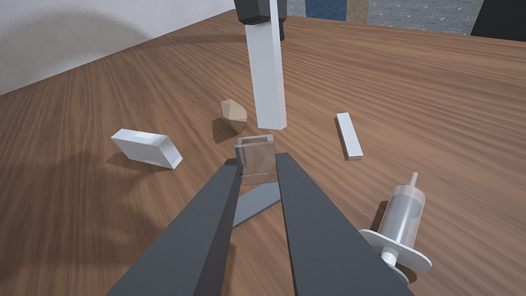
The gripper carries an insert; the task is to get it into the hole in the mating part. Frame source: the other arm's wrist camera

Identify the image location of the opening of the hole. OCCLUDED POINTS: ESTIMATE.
[254, 140]
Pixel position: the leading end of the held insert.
[272, 127]
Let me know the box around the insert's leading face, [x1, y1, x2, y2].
[258, 125, 287, 130]
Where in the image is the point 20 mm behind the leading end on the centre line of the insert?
[268, 85]
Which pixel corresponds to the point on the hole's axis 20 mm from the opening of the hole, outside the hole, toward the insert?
[249, 102]
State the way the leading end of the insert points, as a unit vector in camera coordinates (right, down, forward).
[0.12, 0.92, 0.37]
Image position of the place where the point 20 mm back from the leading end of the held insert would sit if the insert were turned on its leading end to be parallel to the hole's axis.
[268, 85]
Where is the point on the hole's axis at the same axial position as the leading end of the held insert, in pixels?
[252, 126]
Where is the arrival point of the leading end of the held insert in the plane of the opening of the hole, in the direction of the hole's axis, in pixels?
[274, 142]
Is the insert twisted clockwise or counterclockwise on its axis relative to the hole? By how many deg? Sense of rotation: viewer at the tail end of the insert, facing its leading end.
34.1 deg clockwise
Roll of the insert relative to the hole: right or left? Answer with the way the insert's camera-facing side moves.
left
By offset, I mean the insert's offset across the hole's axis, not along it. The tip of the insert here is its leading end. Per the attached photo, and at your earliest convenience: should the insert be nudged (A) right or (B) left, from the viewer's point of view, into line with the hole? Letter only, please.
B
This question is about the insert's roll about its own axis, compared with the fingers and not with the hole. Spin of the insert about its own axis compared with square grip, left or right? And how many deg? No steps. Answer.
0.0 deg
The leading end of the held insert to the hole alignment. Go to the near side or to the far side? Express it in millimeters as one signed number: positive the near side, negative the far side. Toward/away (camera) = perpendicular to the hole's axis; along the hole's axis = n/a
-5.8
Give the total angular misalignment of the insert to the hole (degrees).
2.4
